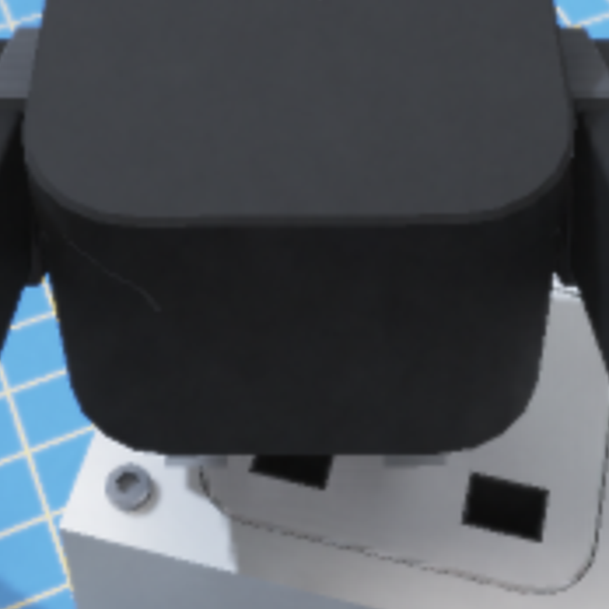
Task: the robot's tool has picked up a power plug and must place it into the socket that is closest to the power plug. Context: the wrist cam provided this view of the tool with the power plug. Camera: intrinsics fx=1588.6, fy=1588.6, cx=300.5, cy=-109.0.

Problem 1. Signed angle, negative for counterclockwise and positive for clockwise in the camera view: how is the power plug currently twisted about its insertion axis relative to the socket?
-15°
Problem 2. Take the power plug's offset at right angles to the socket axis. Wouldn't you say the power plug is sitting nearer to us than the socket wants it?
No
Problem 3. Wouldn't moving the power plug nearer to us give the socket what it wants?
Yes
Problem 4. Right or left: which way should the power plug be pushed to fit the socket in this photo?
It should be pushed to the right.
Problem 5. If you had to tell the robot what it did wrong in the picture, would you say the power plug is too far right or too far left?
I'd say it's too far left.
